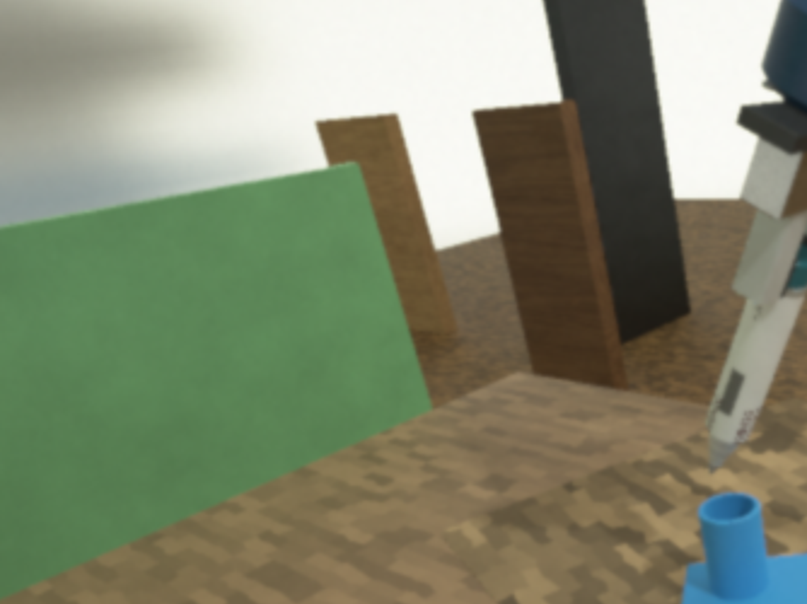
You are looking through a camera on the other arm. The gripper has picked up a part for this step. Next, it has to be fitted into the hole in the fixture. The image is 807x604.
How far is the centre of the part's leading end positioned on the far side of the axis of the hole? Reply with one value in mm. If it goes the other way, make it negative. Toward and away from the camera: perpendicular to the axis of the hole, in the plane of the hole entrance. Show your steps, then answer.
Leading end at x=711, y=472, hole at x=728, y=507
Gap along the axis ≈ 8.5 mm
Pushed straight in, it lands at x=714, y=490
Its miss has a component of 18.9 px to the far side
Scale that way ≈ 1.12 px/mm
Offset = 18.9 / 1.12 = 16.9 mm
So: 16.9

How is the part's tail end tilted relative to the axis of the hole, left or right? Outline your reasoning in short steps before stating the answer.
Leading end at x=711, y=472
50 mm back along its center line: x=746, y=377
If it were straight, that would be at x=695, y=360
The difference has a component of 48.2 px right
At about 2.55 px/mm, that's 48.2 / 2.55 = 18.9 mm
Its tail end leans asin(18.9 / 50) = 22° that way, so its leading end points left
So: Right

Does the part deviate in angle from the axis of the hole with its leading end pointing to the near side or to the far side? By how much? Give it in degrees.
Far side, 15 degrees
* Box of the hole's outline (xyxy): [702, 494, 754, 520]
